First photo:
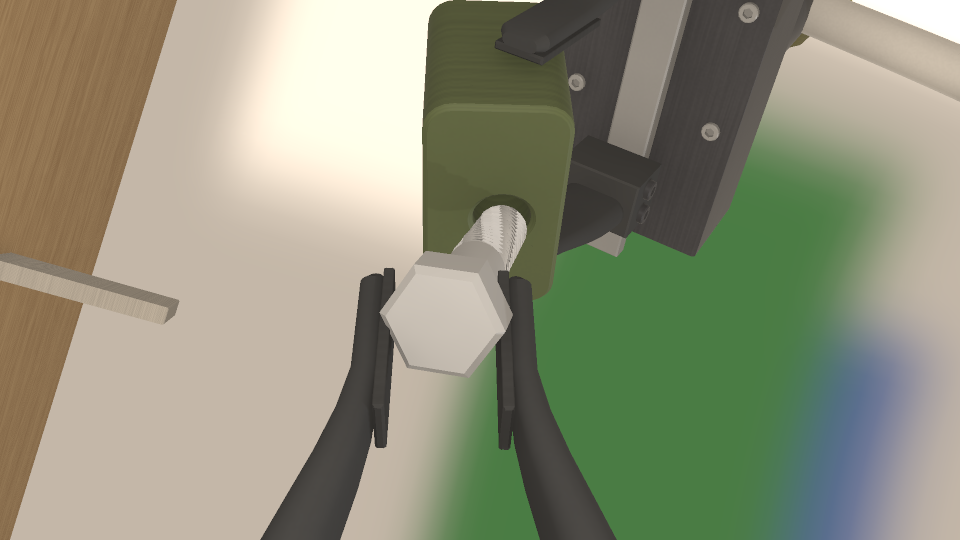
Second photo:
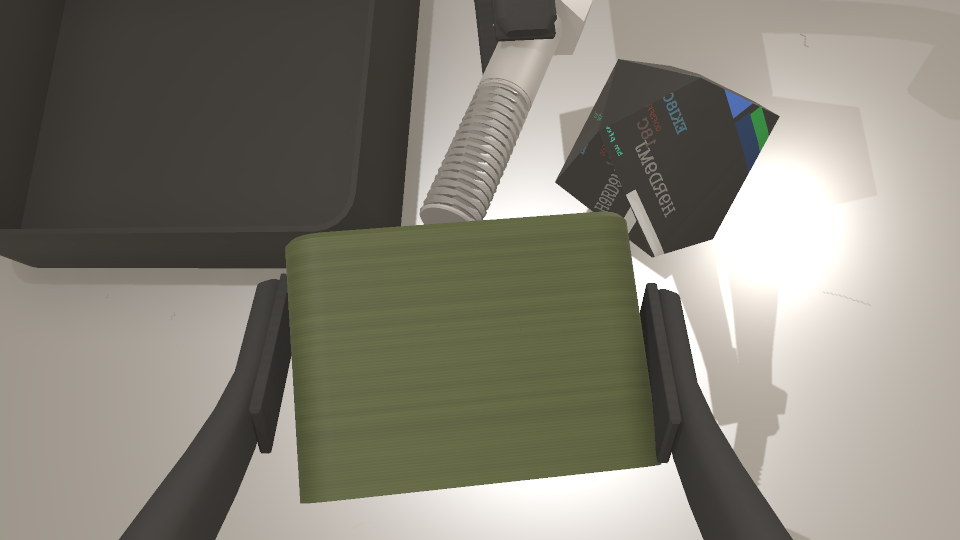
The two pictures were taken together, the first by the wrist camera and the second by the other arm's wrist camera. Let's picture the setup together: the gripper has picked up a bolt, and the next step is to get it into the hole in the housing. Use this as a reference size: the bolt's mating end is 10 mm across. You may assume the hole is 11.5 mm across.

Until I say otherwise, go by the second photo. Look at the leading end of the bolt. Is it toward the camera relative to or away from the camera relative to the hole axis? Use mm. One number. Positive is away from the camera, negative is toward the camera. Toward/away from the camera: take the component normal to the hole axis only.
0

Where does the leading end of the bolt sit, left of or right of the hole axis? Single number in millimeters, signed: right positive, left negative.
0

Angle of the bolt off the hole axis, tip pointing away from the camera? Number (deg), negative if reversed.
-17
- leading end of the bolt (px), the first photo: [502, 228]
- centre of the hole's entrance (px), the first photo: [501, 220]
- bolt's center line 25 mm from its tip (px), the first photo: [477, 266]
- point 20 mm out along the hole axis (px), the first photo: [504, 295]
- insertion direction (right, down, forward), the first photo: [-0.01, -0.71, 0.70]
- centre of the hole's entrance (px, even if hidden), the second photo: [448, 241]
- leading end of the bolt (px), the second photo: [447, 225]
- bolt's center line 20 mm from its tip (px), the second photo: [490, 128]
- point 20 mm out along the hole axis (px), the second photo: [436, 120]
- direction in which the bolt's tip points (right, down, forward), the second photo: [-0.34, 0.83, -0.44]
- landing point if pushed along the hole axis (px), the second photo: [449, 241]
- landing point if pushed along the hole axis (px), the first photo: [501, 219]

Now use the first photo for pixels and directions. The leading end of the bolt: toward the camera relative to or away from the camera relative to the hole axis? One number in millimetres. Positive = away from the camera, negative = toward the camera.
0
